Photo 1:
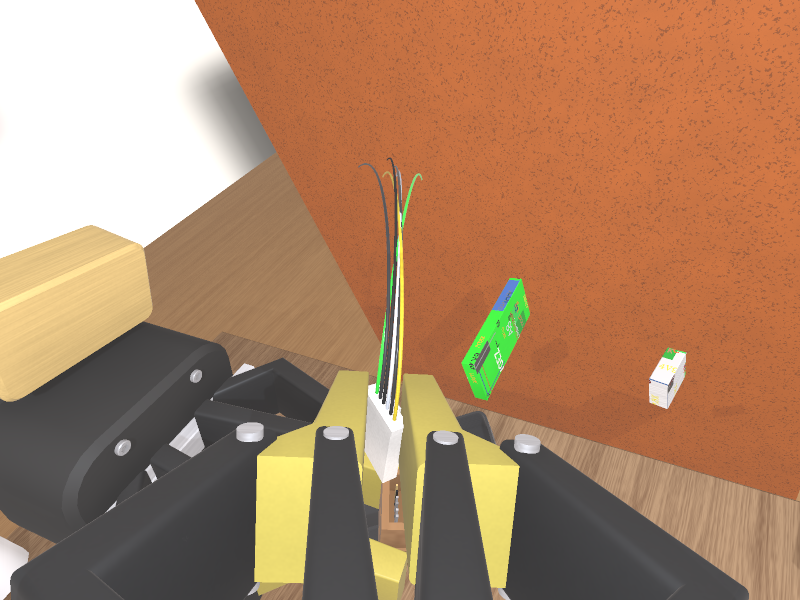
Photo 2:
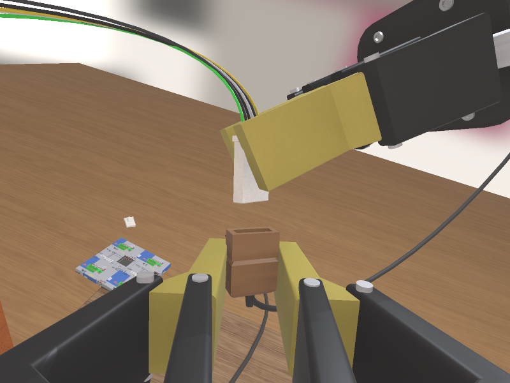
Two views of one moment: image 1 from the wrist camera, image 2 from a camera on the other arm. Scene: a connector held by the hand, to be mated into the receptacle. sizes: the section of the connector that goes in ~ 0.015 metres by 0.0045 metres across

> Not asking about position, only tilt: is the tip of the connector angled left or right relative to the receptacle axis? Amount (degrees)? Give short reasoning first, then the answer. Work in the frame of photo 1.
Tip at x=377, y=459
20 mm back along its center line: x=383, y=415
If it were straight, that would be at x=381, y=415
The difference has a component of 2.7 px right
At about 3.68 px/mm, that's 2.7 / 3.68 = 0.7 mm
Its tail end leans asin(0.7 / 20) = 2° that way, so its tip points left
Final answer: left, 2 degrees
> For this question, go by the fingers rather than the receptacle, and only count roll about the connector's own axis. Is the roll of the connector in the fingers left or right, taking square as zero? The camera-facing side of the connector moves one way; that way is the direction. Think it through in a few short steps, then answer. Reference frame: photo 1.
Across its tip, its midline runs from x=370, y=462 to x=384, y=457
Square in the fingers, that would run from x=369, y=459 to x=384, y=460
So it's rolled about 29° right
Final answer: right
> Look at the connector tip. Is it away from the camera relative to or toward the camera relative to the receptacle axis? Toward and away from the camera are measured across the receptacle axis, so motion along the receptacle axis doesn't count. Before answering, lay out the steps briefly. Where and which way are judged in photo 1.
Photo 1: tip at x=377, y=459, receptacle at x=397, y=497
Photo 2: tip at x=251, y=201, receptacle at x=252, y=230
Let g be the gap along the axis, d the offset away from photo 1's camera, and s the offset to the right in photo 1
s ≈ -7.3 mm
In photo 1 it looks 9.1 mm out along the axis: 0.51 g + 0.86 d + 0.04 s = 9.1
In photo 2 it looks 10.7 mm out along the axis: 0.97 g - 0.07 d + 0.24 s = 10.7
Solving: g = 13.1 mm, d = 3.2 mm
Final answer: away
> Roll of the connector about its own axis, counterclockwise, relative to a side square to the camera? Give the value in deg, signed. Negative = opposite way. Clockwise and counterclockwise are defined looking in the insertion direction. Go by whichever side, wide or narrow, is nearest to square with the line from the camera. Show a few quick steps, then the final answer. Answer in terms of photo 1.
Across its tip, its midline runs from x=370, y=462 to x=384, y=457
Square to the camera, that would run from x=369, y=458 to x=384, y=461
So it's rolled about 34° counterclockwise
Final answer: +34
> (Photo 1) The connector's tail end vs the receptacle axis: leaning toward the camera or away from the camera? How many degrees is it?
away, 1 degree
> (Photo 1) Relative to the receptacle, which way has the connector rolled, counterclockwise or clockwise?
counterclockwise
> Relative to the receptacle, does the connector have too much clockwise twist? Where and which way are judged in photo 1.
No.
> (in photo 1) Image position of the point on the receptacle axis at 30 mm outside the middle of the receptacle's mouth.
x=406, y=435
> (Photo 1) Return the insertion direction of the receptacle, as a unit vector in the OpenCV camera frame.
[-0.08, 0.81, 0.58]
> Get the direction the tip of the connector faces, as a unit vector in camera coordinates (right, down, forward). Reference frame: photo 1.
[-0.12, 0.82, 0.57]
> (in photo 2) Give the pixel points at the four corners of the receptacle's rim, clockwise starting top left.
x=232, y=229, x=267, y=228, x=272, y=231, x=236, y=233
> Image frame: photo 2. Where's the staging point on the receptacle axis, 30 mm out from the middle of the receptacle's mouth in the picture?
x=256, y=156
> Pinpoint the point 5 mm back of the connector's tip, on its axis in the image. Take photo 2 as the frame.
x=251, y=188
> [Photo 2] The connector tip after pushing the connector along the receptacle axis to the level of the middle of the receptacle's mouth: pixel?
x=250, y=235
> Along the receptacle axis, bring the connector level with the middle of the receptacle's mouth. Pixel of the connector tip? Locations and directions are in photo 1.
x=375, y=484
